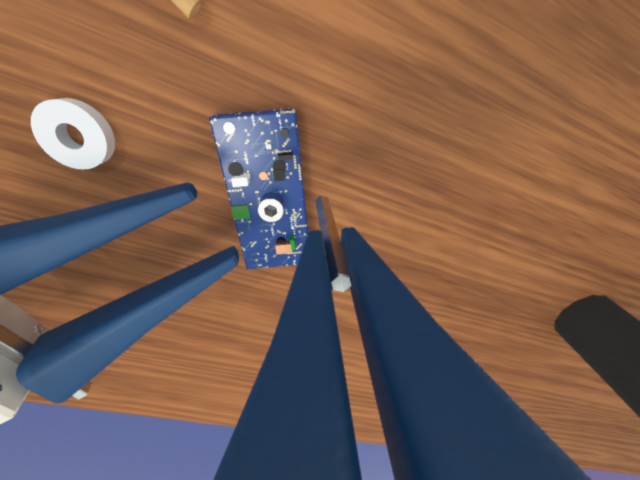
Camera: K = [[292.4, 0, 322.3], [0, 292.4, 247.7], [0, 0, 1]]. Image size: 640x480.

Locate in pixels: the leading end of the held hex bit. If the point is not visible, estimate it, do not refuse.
[322, 201]
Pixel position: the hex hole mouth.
[270, 210]
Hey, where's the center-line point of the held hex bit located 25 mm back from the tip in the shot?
[327, 223]
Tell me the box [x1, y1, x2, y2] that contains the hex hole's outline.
[263, 204, 277, 217]
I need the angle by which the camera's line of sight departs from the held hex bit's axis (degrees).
23
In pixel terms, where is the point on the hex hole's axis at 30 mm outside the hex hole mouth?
[265, 236]
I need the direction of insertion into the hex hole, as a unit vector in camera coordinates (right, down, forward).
[-0.08, -0.52, 0.85]
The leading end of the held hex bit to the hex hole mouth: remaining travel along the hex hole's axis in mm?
9.3 mm
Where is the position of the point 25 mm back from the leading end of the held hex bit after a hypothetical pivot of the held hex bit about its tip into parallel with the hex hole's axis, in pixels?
[326, 223]
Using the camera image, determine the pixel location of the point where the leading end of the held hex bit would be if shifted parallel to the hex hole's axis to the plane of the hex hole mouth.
[321, 195]
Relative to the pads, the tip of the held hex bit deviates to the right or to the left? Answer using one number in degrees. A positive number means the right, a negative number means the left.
-1
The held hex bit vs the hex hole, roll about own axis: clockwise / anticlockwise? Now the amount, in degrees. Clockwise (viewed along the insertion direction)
10° anticlockwise
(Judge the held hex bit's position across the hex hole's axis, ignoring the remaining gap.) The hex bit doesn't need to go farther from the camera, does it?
Yes, it does.
